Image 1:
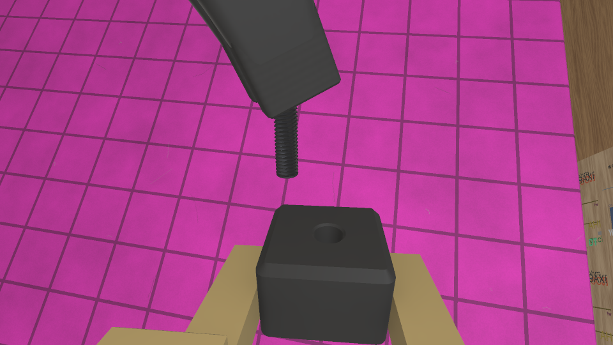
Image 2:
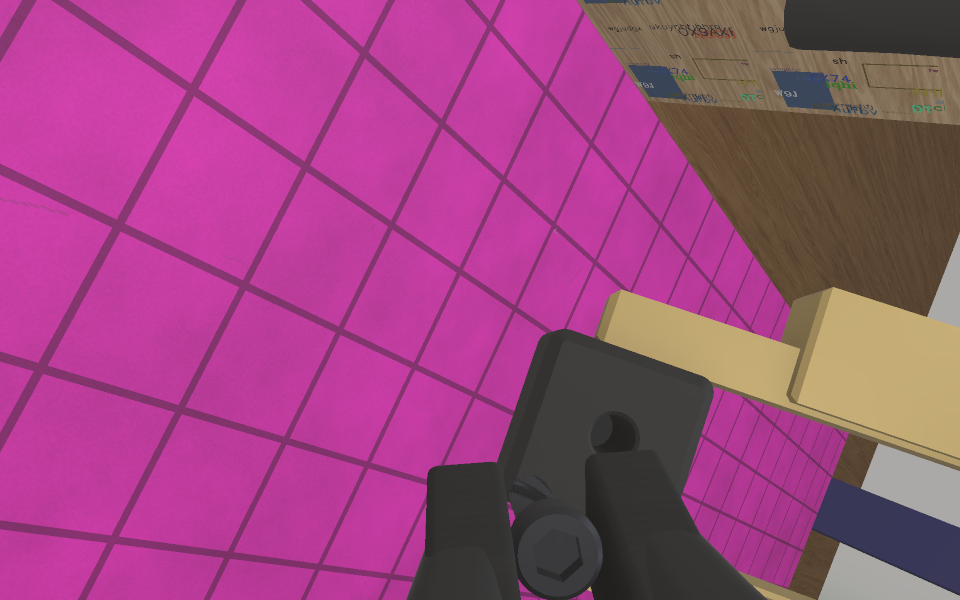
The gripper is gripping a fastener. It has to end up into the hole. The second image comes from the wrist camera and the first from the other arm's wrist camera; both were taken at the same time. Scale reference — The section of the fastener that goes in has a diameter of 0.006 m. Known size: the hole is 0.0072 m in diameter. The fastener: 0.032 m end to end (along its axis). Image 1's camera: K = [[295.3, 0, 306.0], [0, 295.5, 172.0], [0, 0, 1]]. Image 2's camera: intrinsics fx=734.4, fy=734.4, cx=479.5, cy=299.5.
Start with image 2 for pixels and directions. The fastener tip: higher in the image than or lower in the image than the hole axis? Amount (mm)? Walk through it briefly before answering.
Tip at (529, 495), hole at (613, 437)
Gap along the axis ≈ 10.1 mm
Pushed straight in, it lands at (523, 483)
Its miss has a component of 45.2 px down in the image
Scale that way ≈ 6.42 px/mm
Offset = 45.2 / 6.42 = 7.0 mm
=> 7.0 mm lower
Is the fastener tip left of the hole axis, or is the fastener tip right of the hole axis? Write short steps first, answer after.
Tip at (529, 495), hole at (613, 437)
Gap along the axis ≈ 10.1 mm
Pushed straight in, it lands at (523, 483)
Its miss has a component of 90.5 px left
Scale that way ≈ 6.31 px/mm
Offset = 90.5 / 6.31 = 14.3 mm
=> left
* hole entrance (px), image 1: (328, 232)
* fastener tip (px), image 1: (287, 174)
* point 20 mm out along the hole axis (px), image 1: (331, 155)
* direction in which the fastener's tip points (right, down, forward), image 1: [0.00, 0.91, 0.41]
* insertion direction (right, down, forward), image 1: [0.00, 0.91, 0.41]
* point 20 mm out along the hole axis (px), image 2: (644, 454)
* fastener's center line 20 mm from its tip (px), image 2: (544, 527)
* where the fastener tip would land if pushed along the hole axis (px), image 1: (288, 207)
